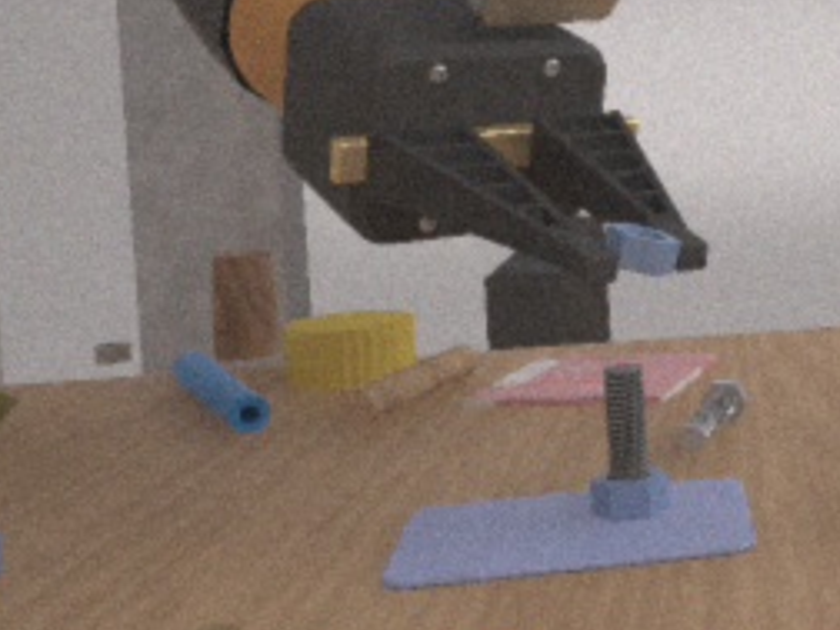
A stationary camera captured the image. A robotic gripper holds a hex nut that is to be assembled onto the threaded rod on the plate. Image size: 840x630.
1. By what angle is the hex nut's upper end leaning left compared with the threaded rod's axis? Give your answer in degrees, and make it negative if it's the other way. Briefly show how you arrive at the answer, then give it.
Leading end at (635, 266)
10 mm back along its center line: (646, 227)
If it were straight, that would be at (633, 225)
The difference has a component of 13.0 px right
At about 4.12 px/mm, that's 13.0 / 4.12 = 3.2 mm
Its upper end leans asin(3.2 / 10) = 19° that way, so its leading end points left
Answer: -19
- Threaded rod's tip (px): (622, 367)
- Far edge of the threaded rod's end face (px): (622, 363)
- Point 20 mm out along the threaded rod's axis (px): (617, 284)
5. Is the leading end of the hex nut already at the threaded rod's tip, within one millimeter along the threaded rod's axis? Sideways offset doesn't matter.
No
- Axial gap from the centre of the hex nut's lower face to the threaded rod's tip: 23.1 mm
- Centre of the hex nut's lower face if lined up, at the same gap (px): (617, 272)
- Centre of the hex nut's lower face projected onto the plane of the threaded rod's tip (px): (641, 358)
